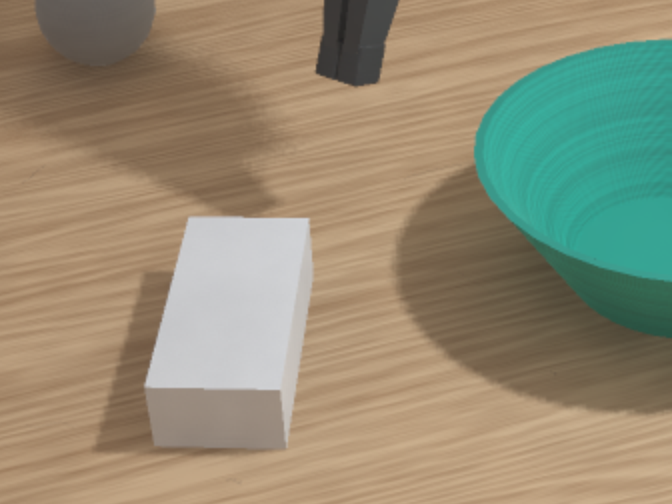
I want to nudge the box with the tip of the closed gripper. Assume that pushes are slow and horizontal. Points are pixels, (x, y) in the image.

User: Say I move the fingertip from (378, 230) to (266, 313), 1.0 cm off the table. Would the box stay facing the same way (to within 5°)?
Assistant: No
